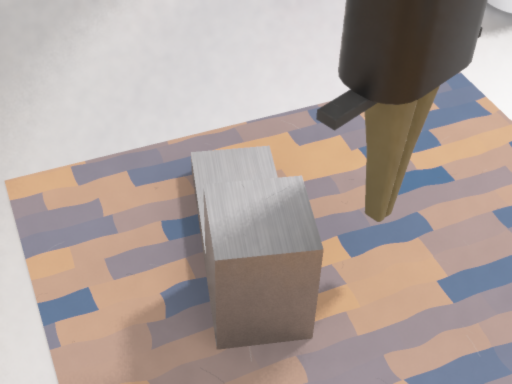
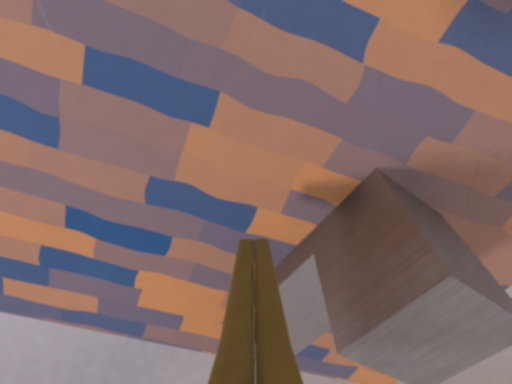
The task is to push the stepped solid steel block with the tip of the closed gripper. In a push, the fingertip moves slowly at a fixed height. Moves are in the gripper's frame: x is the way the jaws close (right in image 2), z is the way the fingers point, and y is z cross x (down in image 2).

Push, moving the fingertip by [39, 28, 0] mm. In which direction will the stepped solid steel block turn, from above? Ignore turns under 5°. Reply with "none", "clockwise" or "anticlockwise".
none

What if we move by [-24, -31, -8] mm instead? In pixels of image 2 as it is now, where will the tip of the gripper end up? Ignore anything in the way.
[177, 191]

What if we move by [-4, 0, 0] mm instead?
[243, 247]
